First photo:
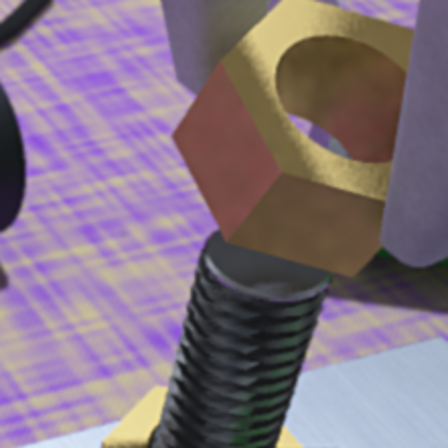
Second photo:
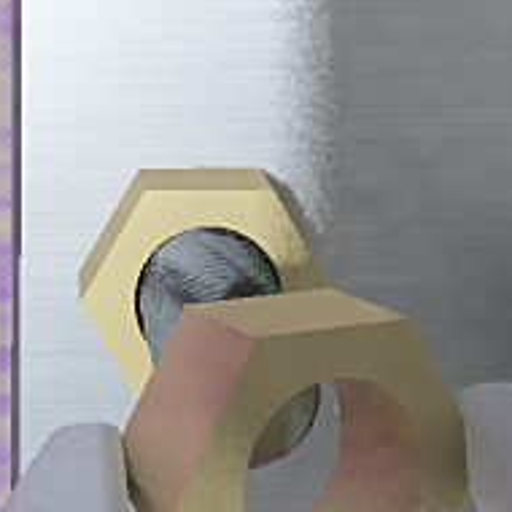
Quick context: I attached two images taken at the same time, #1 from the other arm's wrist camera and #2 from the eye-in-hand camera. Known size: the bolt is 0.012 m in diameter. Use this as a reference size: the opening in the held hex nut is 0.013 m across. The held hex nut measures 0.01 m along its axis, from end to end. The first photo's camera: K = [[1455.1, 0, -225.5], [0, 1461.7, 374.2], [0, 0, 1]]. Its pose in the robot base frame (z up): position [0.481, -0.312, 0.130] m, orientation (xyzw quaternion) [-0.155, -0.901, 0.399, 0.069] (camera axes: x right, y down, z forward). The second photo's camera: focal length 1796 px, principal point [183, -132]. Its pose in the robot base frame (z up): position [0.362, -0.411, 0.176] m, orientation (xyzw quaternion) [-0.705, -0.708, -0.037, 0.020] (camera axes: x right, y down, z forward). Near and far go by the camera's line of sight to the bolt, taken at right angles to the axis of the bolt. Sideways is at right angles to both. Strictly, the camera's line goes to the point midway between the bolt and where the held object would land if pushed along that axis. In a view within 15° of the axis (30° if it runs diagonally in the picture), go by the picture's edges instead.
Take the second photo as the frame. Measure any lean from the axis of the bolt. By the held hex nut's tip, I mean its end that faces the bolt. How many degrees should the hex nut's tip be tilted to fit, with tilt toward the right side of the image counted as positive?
21°

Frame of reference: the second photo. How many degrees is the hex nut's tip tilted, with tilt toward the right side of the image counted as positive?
-21°

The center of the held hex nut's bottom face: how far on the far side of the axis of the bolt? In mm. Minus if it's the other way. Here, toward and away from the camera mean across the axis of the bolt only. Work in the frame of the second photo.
0
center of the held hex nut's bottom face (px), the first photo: [291, 172]
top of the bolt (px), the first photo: [268, 255]
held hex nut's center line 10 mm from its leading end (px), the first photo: [349, 99]
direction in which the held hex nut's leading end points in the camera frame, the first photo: [-0.16, 0.47, 0.87]
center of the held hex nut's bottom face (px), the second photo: [257, 438]
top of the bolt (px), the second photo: [242, 394]
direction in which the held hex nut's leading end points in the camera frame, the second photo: [-0.44, 0.02, 0.90]
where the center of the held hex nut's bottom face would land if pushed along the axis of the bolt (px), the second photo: [242, 395]
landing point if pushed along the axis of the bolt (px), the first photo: [267, 256]

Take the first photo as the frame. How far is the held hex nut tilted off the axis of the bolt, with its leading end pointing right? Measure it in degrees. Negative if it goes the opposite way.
-16

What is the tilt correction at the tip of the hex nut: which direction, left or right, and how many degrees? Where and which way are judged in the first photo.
Right, 16°
